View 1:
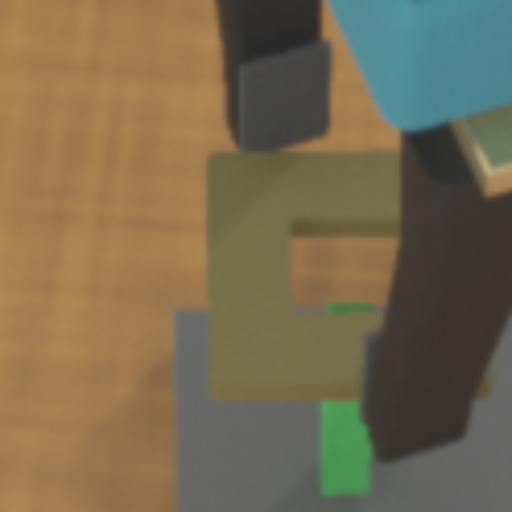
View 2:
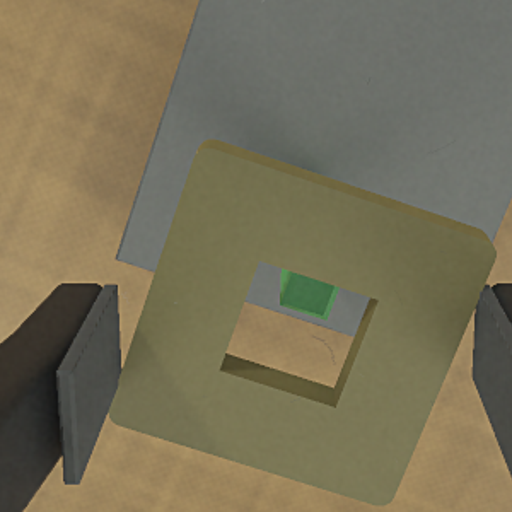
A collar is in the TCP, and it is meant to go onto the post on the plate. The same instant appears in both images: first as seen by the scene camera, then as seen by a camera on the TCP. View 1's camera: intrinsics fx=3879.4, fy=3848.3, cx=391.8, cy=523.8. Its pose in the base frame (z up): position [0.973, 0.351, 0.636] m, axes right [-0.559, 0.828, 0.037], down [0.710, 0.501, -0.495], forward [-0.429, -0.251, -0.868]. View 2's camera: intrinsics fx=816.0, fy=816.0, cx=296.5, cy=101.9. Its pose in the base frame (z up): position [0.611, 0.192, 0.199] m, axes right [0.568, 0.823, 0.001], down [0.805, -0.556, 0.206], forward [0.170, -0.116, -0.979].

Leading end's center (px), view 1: (347, 283)
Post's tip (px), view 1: (352, 320)
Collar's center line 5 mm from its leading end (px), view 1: (347, 267)
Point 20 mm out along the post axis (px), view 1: (355, 256)
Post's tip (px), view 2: (311, 294)
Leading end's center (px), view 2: (298, 318)
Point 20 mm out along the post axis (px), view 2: (314, 353)
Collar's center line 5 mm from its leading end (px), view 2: (298, 333)
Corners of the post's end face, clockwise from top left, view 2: (300, 271), (335, 283), (323, 316), (287, 304)
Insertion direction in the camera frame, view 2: [0.00, -0.21, 0.98]
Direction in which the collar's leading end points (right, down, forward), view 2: [0.00, -0.20, 0.98]
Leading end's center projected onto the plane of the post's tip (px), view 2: (298, 295)
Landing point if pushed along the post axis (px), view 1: (345, 310)
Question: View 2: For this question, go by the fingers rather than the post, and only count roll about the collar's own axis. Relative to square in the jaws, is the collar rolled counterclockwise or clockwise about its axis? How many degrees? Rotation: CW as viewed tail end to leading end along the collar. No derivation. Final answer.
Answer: 19.4° clockwise
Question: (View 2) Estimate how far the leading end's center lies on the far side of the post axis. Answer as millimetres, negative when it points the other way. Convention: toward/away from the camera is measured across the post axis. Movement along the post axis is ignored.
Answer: +0.3
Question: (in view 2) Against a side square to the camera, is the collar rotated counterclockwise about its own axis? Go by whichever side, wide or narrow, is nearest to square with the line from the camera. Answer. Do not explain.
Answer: No
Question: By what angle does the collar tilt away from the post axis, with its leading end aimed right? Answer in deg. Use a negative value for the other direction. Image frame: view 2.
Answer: +0.1
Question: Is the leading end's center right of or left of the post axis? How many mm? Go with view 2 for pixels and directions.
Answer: 2.4 mm left
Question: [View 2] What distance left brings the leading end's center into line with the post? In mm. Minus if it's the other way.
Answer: -2.4
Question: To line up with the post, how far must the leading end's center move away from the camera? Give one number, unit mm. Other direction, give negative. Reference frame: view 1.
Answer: -2.0
